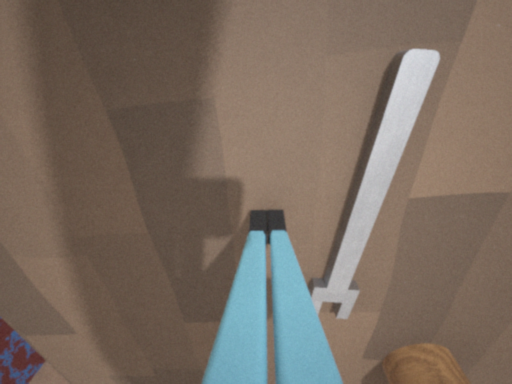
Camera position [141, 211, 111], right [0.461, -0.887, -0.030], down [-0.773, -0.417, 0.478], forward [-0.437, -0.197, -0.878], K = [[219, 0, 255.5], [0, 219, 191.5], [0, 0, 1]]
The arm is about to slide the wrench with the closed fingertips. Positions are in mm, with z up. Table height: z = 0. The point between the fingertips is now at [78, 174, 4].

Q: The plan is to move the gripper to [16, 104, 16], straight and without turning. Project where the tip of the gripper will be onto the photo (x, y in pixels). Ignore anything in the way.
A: [310, 323]

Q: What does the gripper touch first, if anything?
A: Nothing
